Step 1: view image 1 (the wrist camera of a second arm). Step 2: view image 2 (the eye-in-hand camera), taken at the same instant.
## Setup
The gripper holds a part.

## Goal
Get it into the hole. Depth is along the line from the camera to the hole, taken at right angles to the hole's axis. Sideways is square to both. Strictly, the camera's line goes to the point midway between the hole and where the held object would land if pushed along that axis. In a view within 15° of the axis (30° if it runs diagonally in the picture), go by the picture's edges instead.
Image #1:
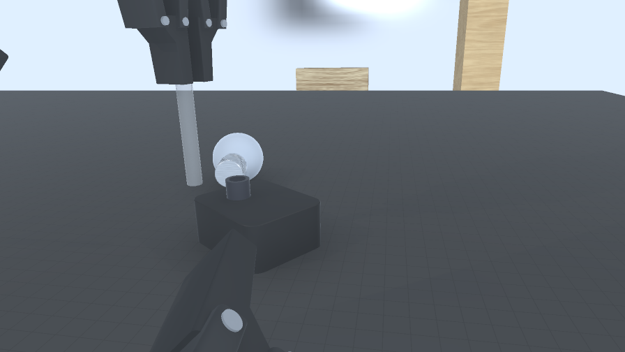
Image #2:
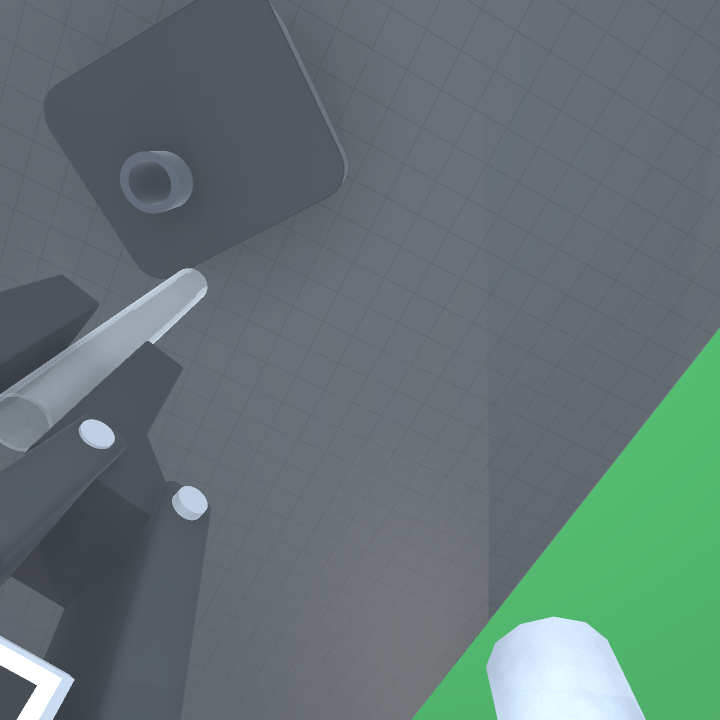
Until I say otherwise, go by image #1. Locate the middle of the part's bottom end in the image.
(194, 183)
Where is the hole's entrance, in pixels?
(237, 178)
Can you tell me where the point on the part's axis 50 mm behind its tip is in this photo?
(186, 107)
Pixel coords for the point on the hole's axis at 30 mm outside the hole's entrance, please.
(234, 136)
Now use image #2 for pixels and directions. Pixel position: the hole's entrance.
(149, 183)
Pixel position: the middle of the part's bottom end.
(190, 284)
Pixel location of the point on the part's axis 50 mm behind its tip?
(121, 340)
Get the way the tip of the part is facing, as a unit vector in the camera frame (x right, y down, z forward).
[0.00, -0.37, 0.93]
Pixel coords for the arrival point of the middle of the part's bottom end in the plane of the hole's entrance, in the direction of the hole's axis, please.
(193, 282)
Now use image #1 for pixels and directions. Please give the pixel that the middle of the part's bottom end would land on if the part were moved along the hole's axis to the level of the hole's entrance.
(195, 187)
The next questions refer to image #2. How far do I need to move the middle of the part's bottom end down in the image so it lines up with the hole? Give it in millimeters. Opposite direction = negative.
-29.9
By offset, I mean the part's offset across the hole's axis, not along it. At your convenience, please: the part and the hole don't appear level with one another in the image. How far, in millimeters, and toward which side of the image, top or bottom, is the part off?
Toward the bottom, 29.9 mm
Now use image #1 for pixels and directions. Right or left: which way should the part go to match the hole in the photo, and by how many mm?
Right, 28.2 mm
